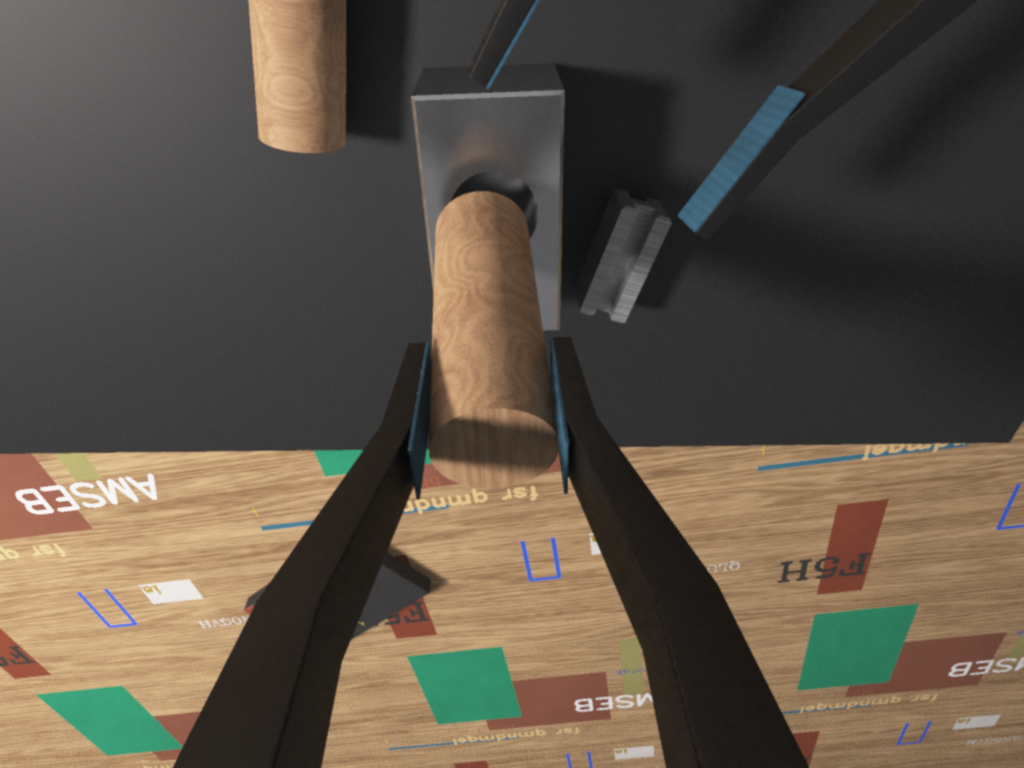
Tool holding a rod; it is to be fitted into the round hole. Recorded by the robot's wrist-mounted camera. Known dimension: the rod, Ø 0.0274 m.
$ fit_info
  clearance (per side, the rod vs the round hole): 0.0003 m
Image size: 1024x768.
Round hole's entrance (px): [493, 215]
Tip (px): [482, 232]
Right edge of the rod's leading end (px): [527, 232]
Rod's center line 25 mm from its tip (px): [485, 285]
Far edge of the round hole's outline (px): [492, 256]
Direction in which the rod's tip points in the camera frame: [-0.06, -0.73, 0.69]
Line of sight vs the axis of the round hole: 22°
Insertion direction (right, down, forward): [-0.02, -0.59, 0.80]
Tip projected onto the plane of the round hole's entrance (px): [482, 216]

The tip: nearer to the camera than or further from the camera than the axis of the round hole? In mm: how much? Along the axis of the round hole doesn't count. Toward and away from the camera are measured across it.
0.5 mm further

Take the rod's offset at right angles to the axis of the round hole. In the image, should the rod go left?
No

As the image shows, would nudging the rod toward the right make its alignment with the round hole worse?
No

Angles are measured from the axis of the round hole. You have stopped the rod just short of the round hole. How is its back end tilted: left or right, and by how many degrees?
Right, 3°

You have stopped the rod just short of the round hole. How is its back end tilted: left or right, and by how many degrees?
Right, 3°

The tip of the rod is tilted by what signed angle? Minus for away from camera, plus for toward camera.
+10°

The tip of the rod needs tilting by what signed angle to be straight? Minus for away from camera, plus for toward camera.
-10°
